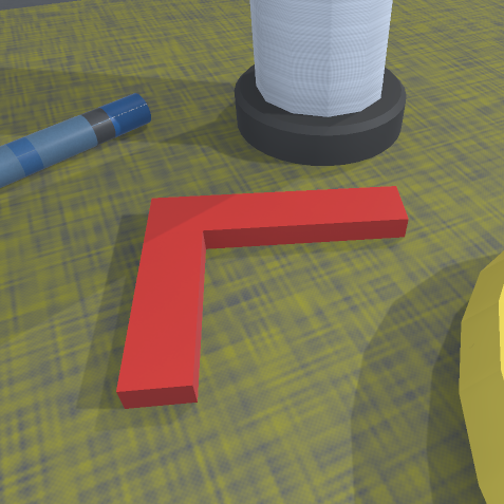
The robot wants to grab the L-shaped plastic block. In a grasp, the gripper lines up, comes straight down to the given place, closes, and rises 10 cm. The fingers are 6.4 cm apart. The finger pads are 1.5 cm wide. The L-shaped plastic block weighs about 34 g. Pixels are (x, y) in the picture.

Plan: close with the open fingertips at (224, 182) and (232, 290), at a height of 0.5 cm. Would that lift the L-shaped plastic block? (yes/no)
yes
